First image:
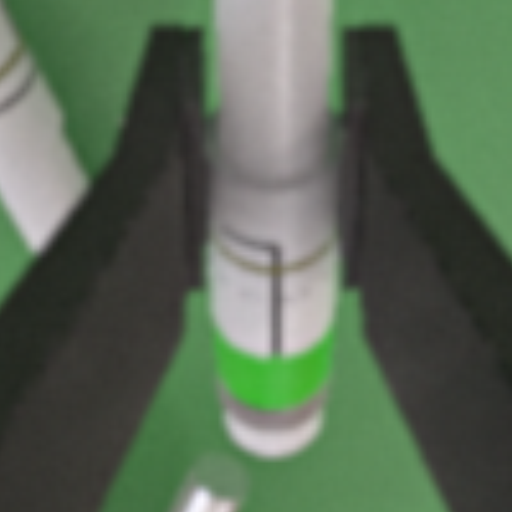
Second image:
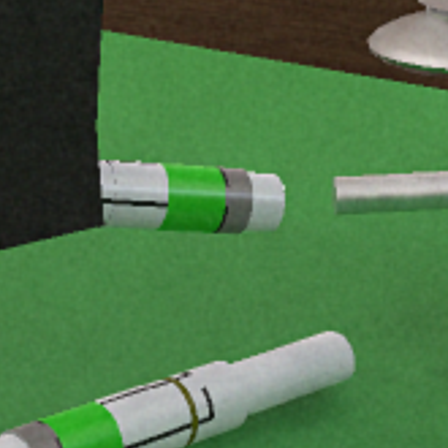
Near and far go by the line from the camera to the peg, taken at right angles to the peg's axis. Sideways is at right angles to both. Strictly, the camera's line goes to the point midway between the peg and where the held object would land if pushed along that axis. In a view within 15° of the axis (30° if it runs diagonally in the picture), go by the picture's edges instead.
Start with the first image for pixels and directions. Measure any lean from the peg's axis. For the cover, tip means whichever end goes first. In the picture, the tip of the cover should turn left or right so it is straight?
left
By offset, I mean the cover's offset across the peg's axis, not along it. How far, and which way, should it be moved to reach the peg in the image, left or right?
2.3 mm left
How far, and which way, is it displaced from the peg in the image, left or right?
2.3 mm right
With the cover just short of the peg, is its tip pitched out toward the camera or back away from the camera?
Back away from the camera
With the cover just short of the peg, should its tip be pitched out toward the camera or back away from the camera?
Out toward the camera
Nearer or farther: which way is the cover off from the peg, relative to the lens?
Farther
